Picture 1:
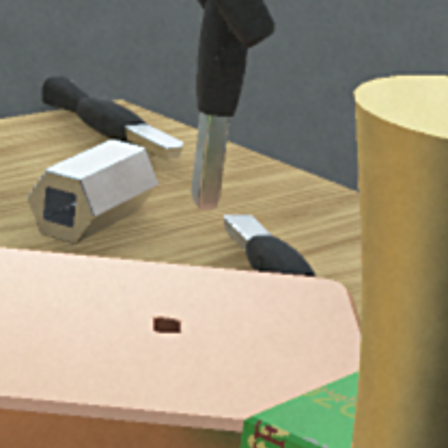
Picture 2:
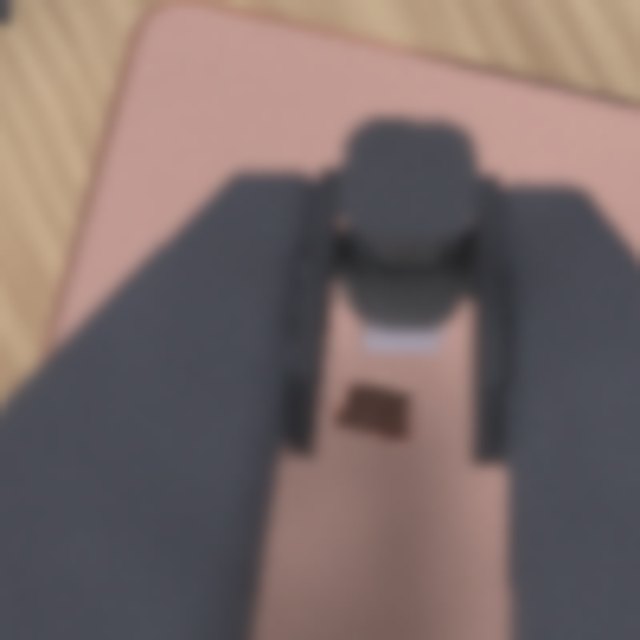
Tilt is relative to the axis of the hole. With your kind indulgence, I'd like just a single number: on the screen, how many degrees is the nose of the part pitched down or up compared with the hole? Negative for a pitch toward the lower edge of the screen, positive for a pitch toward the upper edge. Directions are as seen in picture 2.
-2°
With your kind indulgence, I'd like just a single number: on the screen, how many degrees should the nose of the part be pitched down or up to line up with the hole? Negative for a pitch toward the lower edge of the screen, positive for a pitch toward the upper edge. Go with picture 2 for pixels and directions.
+2°
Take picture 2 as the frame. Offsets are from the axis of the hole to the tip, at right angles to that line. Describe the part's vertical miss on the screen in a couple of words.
Too far up
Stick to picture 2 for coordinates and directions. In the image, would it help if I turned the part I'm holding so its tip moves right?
No
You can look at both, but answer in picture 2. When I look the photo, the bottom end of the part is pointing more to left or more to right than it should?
right
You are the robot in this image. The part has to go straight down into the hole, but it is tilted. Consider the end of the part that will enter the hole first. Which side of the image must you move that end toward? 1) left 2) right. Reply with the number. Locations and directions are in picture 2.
1
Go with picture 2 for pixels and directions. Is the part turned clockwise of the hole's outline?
No.
